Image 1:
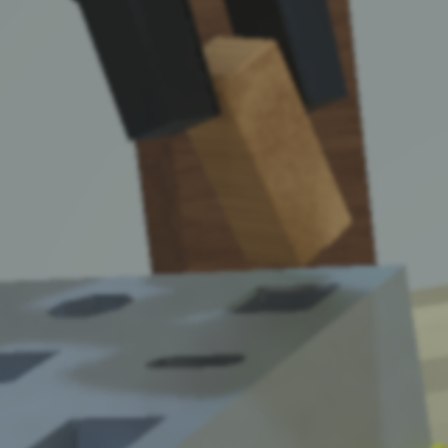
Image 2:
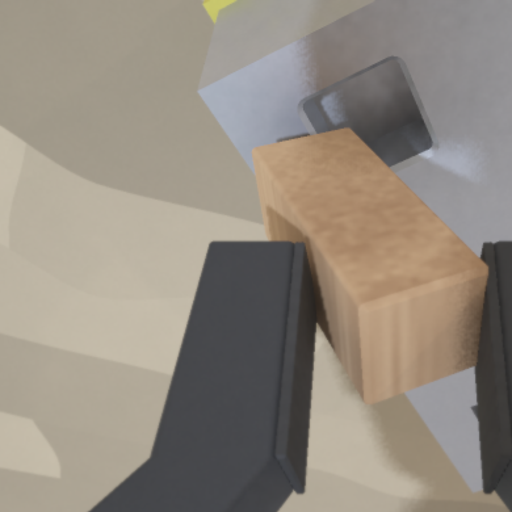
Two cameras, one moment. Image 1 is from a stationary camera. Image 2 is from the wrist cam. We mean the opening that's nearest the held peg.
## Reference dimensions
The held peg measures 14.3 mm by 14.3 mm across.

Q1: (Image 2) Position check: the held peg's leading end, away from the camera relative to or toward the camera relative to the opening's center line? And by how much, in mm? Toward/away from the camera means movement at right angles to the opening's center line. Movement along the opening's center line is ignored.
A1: Away, 3.9 mm
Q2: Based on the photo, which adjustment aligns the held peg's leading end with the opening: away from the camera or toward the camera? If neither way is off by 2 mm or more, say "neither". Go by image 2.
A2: Toward
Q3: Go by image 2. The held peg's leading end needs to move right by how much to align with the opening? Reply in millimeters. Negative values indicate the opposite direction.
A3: 10.1
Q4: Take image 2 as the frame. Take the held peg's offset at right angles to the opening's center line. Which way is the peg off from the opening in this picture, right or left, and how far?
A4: Left, 10.1 mm
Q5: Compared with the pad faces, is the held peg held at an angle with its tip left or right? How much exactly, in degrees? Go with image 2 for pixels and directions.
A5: Left, 26°
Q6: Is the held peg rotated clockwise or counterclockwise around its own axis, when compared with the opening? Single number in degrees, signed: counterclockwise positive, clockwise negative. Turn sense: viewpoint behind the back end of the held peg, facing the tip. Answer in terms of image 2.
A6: -23
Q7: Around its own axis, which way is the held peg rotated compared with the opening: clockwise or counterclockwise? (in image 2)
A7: Clockwise
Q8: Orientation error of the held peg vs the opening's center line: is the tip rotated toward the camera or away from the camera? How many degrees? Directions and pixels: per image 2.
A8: Away, 1°
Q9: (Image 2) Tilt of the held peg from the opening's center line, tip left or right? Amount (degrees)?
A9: Left, 19°
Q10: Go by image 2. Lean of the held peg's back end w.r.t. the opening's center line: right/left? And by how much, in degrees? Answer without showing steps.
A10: Right, 19°
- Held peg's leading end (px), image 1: (299, 243)
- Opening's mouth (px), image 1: (281, 298)
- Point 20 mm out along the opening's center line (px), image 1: (262, 184)
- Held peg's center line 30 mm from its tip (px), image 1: (234, 94)
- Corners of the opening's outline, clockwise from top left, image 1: (223, 312), (259, 287), (338, 284), (305, 309)
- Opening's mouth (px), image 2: (370, 128)
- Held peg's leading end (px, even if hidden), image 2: (306, 182)
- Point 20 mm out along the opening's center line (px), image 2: (384, 202)
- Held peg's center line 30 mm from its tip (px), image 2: (398, 303)
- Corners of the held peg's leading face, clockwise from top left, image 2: (255, 149), (345, 130), (350, 210), (268, 231)
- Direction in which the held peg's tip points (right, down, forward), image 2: [-0.43, -0.59, 0.68]
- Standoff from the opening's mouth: 6.8 mm
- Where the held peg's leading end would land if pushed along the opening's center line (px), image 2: (305, 158)
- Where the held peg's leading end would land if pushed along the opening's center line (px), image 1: (306, 280)
